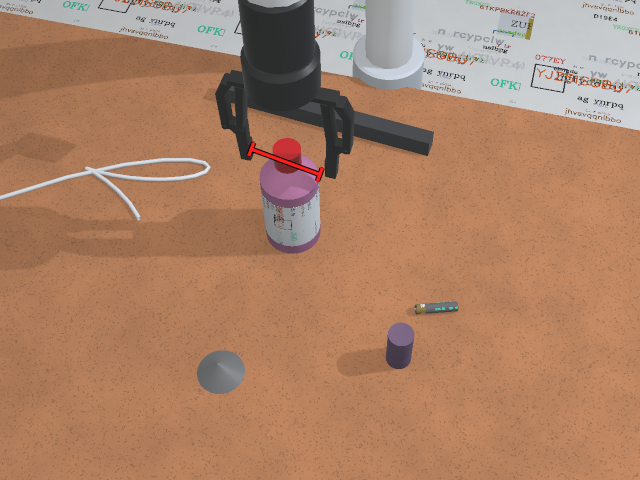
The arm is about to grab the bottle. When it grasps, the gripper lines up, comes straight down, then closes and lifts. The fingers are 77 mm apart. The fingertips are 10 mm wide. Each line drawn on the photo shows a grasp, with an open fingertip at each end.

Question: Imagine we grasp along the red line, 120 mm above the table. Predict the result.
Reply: It's held firmly, and lifts cleanly.
